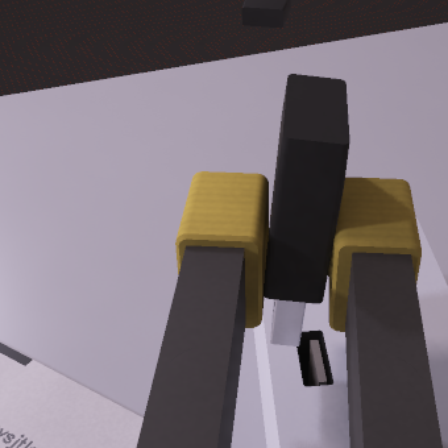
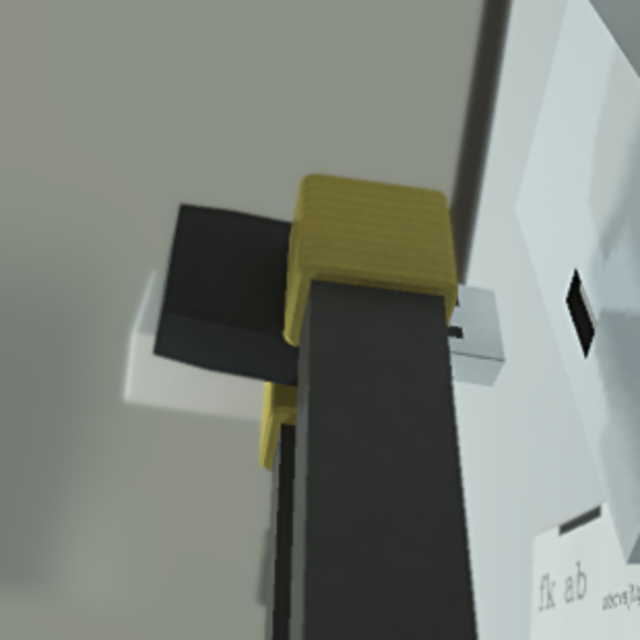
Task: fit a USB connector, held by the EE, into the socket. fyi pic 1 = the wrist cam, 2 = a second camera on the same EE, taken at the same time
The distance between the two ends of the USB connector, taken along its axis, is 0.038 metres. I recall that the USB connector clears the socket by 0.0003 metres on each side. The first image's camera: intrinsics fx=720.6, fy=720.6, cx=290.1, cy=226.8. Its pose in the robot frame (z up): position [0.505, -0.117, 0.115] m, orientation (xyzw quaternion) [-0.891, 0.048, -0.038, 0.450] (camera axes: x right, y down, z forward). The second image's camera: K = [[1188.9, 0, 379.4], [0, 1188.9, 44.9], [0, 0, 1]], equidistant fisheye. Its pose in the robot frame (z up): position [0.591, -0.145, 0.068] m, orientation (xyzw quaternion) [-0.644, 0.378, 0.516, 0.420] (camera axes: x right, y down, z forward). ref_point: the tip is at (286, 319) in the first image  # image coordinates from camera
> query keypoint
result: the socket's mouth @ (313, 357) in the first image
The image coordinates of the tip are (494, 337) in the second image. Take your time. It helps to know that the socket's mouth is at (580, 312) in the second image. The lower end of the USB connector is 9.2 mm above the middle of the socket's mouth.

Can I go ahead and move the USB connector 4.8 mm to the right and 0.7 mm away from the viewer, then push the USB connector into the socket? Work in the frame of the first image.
No. Tilt the USB connector's rear end 5 degrees to the left, pivoting on its tip. Roll it 9 degrees anticlockwise, as seen from its rear end. Then make that move, and slide it straight in.
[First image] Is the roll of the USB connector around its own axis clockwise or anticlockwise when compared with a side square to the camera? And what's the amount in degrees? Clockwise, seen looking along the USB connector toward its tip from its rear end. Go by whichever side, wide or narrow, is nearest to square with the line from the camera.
anticlockwise, 4 degrees
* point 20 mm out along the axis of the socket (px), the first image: (319, 265)
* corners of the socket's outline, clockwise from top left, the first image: (294, 332), (322, 330), (334, 384), (303, 386)
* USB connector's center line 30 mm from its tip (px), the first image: (309, 159)
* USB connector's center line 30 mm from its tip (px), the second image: (237, 291)
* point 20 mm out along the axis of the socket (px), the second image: (410, 292)
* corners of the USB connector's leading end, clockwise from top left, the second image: (495, 289), (506, 361), (493, 388), (482, 316)
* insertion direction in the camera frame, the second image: [0.98, 0.15, 0.12]
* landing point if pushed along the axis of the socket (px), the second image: (569, 345)
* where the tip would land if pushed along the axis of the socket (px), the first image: (284, 359)
